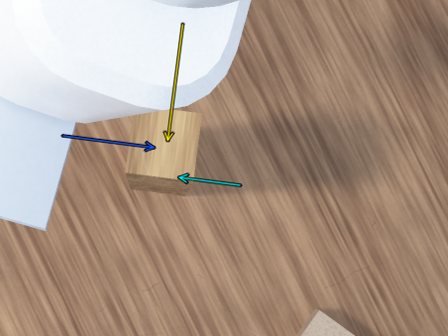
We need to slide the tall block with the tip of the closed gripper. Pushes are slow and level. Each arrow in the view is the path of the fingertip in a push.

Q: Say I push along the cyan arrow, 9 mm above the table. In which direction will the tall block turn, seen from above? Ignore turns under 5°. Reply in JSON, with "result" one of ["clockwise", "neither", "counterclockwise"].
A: {"result": "clockwise"}
